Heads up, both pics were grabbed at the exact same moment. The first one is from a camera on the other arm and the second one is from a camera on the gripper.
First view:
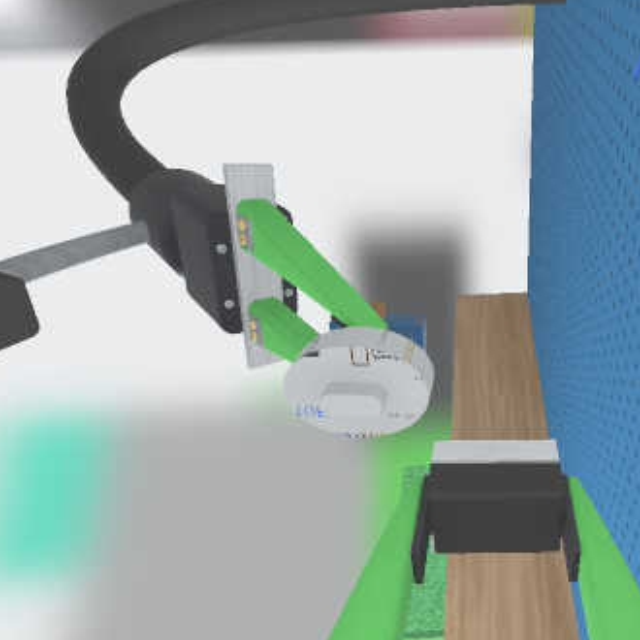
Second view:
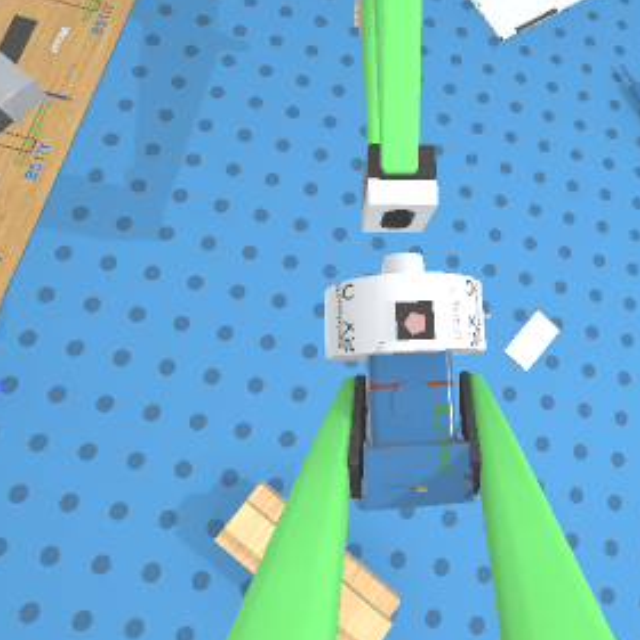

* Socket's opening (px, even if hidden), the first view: [495, 469]
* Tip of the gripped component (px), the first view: [350, 406]
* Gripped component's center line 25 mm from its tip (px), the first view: [366, 372]
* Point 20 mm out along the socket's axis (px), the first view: [495, 431]
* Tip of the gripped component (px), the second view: [401, 262]
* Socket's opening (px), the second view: [397, 219]
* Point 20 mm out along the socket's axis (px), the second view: [398, 269]
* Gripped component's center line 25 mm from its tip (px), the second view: [405, 351]
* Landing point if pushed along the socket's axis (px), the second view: [398, 167]
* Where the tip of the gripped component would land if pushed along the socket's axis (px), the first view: [327, 457]

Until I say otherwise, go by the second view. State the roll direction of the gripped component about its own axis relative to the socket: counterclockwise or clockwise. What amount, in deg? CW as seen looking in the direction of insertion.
2.3° counterclockwise

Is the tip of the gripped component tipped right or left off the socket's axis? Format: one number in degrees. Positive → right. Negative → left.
-0.9

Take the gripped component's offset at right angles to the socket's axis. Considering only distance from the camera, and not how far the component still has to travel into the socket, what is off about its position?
It is too close to the camera

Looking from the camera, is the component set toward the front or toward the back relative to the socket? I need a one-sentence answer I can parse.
It is set toward the front.

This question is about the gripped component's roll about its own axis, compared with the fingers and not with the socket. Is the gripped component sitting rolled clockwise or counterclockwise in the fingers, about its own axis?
Clockwise

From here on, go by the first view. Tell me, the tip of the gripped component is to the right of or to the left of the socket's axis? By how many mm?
55.3 mm left

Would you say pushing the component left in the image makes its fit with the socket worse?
Yes
